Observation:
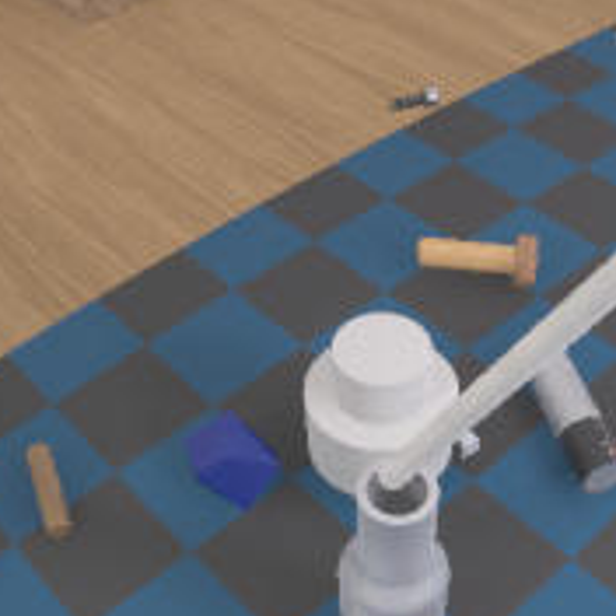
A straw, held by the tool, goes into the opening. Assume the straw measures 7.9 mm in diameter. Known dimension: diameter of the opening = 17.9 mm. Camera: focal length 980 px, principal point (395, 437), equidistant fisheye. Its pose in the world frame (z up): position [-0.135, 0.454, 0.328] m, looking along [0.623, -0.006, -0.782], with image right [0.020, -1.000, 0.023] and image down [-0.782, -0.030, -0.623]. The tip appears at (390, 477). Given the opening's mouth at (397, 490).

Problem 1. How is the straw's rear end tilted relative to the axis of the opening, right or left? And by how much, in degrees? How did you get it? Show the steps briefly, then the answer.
Tip at (390, 477)
50 mm back along its center line: (477, 401)
If it were straight, that would be at (394, 355)
The difference has a component of 84.2 px right
At about 4.13 px/mm, that's 84.2 / 4.13 = 20.4 mm
Its rear end leans asin(20.4 / 50) = 24° that way, so its tip points left
So: 24° right
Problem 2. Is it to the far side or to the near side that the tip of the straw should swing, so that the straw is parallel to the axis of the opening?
near side
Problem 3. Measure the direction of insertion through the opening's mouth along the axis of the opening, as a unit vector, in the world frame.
[0.00, 0.00, -1.00]
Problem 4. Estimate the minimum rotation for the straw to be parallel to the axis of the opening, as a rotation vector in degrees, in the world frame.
[-24, 11, 0]
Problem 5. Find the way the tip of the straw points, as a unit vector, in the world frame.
[0.19, 0.41, -0.89]
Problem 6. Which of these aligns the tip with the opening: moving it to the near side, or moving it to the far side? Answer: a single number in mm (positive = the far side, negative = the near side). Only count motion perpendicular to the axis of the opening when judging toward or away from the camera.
-1.0
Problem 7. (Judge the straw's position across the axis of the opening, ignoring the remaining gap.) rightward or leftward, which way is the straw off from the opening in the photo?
leftward
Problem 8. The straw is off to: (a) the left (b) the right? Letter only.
a
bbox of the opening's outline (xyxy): [366, 465, 428, 515]
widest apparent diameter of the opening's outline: 62 px
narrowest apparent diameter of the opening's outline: 51 px
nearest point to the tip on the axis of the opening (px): (397, 480)
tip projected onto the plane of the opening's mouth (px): (390, 487)
